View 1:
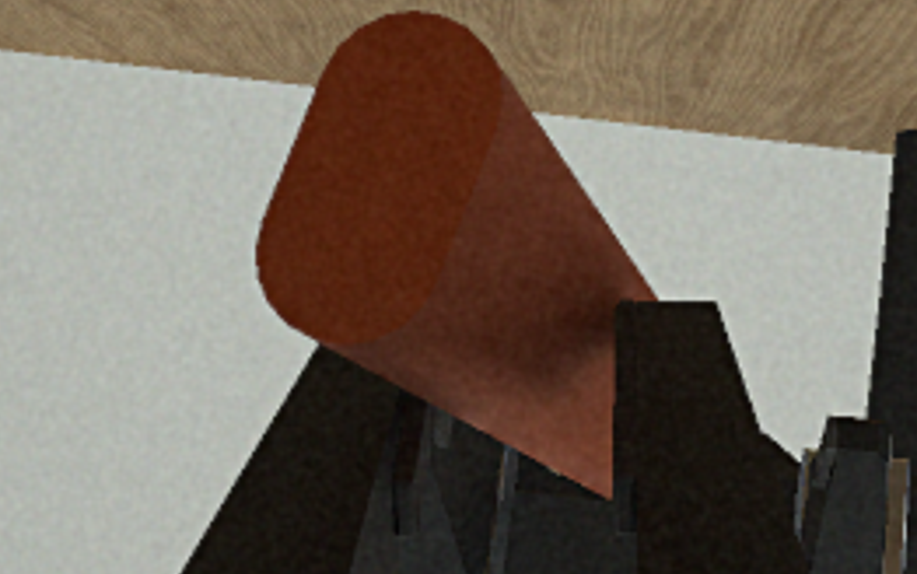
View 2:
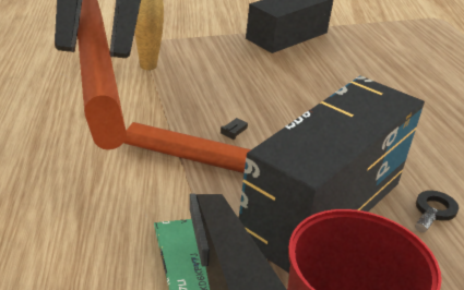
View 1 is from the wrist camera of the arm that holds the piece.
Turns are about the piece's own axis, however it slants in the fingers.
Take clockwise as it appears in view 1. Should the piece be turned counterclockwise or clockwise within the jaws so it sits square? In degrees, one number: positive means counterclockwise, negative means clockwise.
21
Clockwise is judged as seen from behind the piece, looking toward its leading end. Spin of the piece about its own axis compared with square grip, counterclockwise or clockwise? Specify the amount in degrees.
Clockwise, 21°
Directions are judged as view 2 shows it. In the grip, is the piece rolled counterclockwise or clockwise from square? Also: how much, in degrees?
Counterclockwise, 21°
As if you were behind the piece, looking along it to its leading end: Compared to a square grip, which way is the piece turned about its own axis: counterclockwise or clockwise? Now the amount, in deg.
Clockwise, 21°
